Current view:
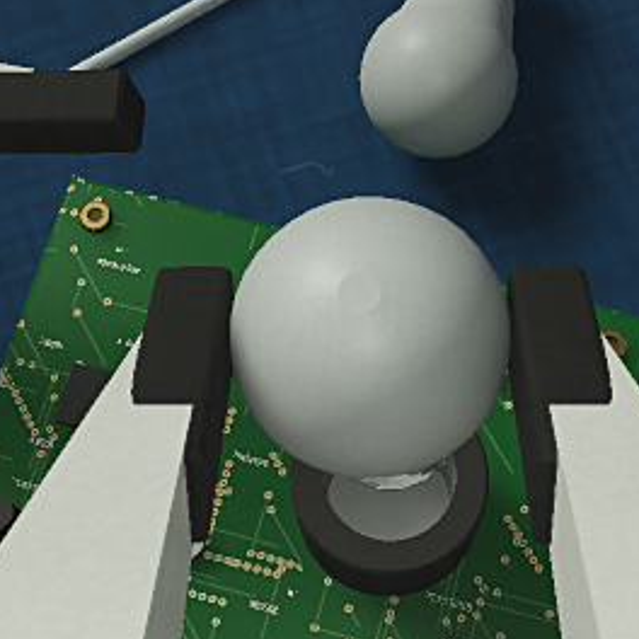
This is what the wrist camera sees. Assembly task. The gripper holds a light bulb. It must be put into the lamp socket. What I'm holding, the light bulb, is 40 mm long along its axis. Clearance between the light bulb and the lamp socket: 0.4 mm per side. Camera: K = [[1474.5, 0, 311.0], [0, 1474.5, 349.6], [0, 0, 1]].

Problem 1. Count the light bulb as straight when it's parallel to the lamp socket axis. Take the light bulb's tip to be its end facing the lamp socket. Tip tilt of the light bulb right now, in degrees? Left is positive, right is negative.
-4°

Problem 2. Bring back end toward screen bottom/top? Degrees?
Toward screen top, 2°
